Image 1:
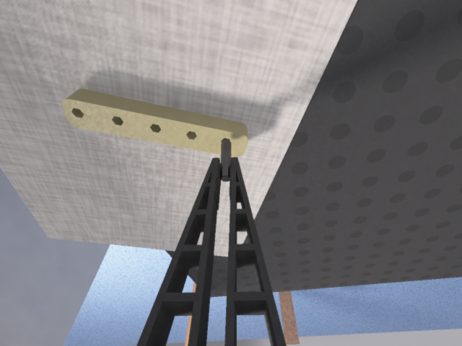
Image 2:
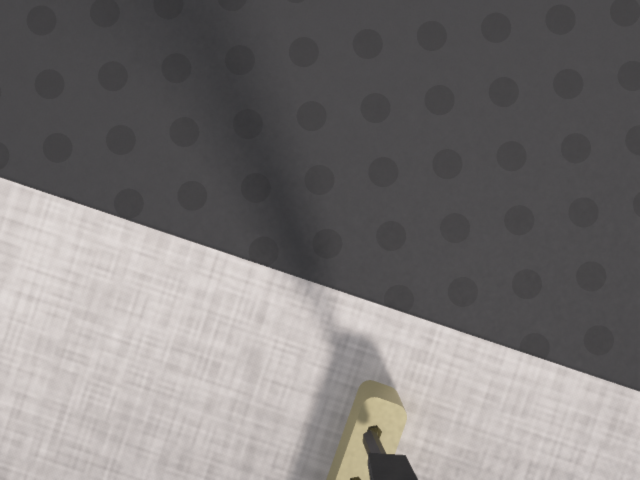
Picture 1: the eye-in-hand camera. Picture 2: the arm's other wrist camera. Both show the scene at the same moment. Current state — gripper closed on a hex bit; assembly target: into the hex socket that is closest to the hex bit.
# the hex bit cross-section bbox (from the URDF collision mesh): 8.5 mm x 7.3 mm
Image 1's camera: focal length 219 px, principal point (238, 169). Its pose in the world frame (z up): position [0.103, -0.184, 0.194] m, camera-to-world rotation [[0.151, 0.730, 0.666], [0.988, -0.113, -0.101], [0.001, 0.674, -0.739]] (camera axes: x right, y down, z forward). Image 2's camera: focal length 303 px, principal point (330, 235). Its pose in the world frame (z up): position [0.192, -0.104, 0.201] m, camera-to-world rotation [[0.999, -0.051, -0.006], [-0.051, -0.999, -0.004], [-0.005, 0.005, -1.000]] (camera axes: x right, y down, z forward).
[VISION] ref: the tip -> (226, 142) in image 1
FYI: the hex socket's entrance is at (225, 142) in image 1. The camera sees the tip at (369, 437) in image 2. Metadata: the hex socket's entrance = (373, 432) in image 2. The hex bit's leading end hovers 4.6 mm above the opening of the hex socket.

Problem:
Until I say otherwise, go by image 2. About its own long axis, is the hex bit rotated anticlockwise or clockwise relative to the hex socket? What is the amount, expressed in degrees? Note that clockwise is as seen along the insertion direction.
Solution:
16° anticlockwise

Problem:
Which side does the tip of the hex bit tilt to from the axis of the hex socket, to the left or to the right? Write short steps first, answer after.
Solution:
Tip at (369, 437)
10 mm back along its center line: (375, 450)
If it were straight, that would be at (371, 450)
The difference has a component of 3.3 px to the right
At about 2.06 px/mm, that's 3.3 / 2.06 = 1.6 mm
Its tail end leans asin(1.6 / 10) = 9° that way, so its tip points to the left
So: left

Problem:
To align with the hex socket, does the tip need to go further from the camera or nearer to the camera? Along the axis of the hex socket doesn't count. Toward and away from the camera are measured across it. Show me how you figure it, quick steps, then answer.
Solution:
Image 2: tip at (369, 437), hex socket at (373, 432)
Image 1: tip at (226, 142), hex socket at (225, 142)
Let g be the gap along the axis, d the offset away from image 2's camera, and s the offset to the right in image 2
s ≈ -2.8 mm
In image 2 it looks 1.3 mm out along the axis: 0.56 g + 0.83 d + 0.01 s = 1.3
In image 1 it looks 0.3 mm across the axis (right is positive): -0.92 d + 0.38 s = 0.3
Solving: g = 4.6 mm, d = -1.5 mm
So: further
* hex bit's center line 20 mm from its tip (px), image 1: (225, 160)
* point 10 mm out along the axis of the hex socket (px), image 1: (225, 149)
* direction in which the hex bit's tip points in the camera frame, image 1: [-0.03, -0.78, 0.62]
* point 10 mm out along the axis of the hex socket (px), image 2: (376, 446)
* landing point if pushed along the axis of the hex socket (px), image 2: (368, 431)
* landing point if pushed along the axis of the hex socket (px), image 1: (226, 139)

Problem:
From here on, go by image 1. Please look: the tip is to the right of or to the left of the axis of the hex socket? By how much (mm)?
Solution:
0.3 mm right
